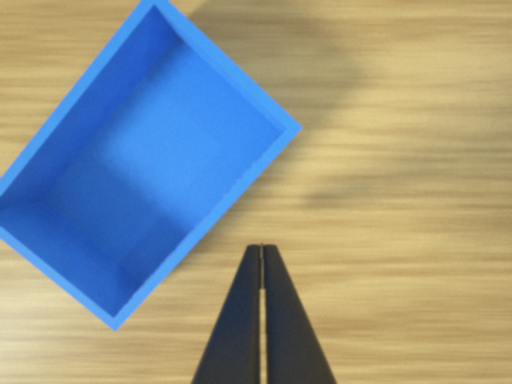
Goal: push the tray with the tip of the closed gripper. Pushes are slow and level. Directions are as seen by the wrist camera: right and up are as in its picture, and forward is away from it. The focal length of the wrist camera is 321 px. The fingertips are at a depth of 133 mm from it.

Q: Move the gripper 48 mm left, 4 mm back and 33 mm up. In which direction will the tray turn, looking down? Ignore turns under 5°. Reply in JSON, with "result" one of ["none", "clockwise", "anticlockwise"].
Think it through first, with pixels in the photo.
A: The push goes from (261, 248) to (143, 169).
In the photo, it goes mostly left.
The center of mass is at (152, 168). Projected to the push's height, it's at (143, 170).
The push's line passes through the center of mass.
Pushing left, through the center of mass, slides it with almost no turn.
Answer: {"result": "none"}
